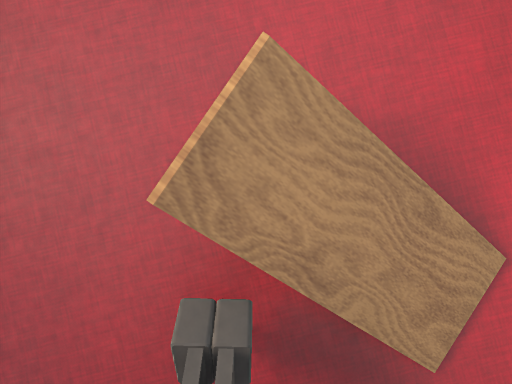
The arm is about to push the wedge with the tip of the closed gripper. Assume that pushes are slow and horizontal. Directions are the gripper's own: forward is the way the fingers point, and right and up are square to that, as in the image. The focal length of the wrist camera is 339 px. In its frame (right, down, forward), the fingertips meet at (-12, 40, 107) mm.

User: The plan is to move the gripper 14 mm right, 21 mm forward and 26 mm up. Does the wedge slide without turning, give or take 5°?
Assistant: No.

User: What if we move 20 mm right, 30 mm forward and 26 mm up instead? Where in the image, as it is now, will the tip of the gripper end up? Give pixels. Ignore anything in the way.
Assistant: (283, 197)
